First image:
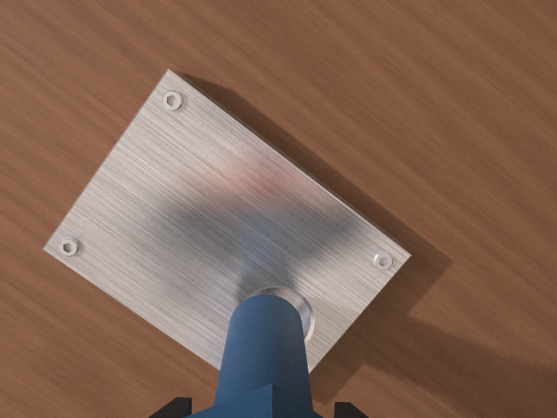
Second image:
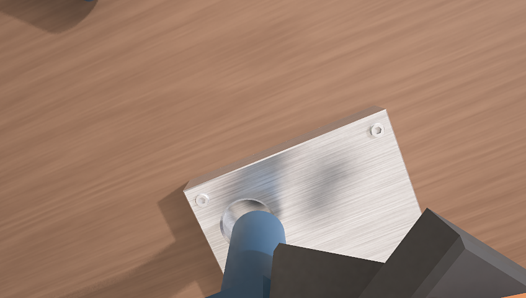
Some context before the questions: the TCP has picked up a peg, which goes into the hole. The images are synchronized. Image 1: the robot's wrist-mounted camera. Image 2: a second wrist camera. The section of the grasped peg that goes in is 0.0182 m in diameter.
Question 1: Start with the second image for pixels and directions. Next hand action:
Move the peg 3.8 mm left and 1.0 mm away from the camera. Then guide it straight in.
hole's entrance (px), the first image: (275, 322)
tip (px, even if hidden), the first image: (265, 325)
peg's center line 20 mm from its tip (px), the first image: (264, 366)
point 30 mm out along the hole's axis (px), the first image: (276, 384)
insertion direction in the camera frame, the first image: [0.00, -0.21, 0.98]
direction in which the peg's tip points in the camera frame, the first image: [0.00, -0.21, 0.98]
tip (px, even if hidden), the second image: (258, 233)
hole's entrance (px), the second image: (248, 225)
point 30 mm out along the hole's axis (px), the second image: (243, 268)
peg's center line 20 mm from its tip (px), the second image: (257, 263)
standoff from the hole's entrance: 8.2 mm
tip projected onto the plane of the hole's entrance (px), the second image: (258, 223)
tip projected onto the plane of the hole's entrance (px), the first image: (266, 311)
